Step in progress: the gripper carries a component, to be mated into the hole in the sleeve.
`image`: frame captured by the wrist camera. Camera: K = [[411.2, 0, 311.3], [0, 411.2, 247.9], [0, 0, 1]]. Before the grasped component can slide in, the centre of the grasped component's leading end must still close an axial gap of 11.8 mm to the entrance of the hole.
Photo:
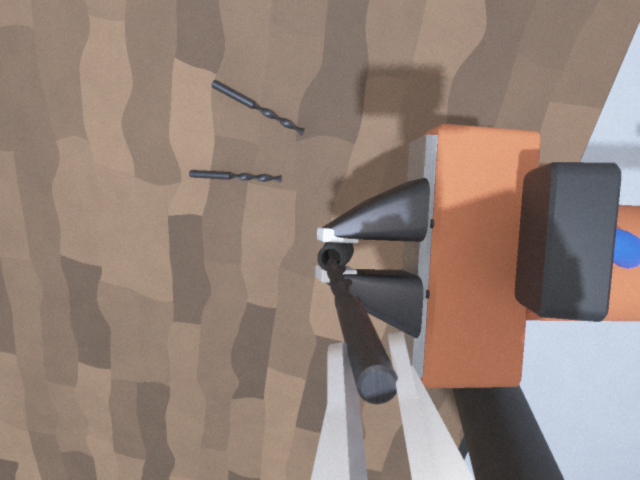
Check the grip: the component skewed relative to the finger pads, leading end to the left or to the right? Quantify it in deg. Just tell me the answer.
9.6° left
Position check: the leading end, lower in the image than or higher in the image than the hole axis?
Lower
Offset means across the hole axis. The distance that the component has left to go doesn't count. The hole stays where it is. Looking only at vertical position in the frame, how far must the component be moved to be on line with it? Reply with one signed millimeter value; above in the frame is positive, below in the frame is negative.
+1.8 mm
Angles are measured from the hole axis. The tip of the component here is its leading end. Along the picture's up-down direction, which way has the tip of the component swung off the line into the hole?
Upward
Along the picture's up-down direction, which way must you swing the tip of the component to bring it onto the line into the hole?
Downward
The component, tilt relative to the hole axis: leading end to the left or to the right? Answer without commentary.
Left
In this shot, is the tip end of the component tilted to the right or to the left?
It's tilted to the left.
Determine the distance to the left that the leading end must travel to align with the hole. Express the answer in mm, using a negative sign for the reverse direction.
3.0
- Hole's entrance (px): (330, 258)
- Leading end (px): (334, 266)
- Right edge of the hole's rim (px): (340, 258)
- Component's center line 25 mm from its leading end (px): (340, 282)
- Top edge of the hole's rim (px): (330, 248)
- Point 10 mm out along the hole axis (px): (328, 261)
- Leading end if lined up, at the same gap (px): (327, 261)
